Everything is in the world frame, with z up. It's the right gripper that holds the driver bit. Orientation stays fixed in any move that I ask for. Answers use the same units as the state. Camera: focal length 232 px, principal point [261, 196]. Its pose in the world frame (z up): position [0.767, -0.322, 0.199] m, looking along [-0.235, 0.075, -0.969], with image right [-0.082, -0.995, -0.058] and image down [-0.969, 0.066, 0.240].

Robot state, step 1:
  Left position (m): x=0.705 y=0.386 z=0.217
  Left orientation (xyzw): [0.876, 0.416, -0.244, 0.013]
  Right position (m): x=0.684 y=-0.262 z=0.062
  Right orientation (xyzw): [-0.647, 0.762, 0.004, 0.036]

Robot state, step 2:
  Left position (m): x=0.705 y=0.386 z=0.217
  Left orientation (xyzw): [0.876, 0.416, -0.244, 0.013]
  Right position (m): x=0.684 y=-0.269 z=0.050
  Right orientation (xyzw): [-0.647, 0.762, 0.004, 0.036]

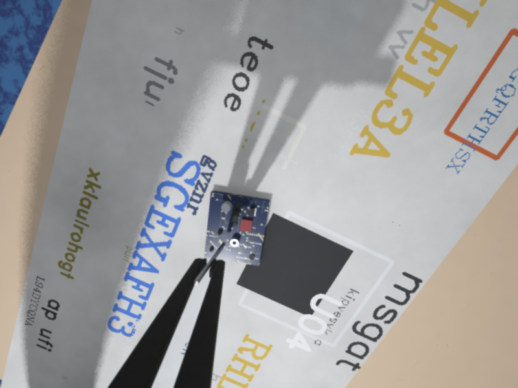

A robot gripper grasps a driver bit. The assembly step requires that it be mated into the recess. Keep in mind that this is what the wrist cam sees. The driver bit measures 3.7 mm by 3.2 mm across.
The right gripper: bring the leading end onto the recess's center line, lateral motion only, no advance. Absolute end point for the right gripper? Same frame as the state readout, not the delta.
x=0.682 y=-0.277 z=0.050

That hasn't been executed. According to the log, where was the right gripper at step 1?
x=0.684 y=-0.262 z=0.062

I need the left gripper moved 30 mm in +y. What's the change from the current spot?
x=0.000 y=0.030 z=0.000
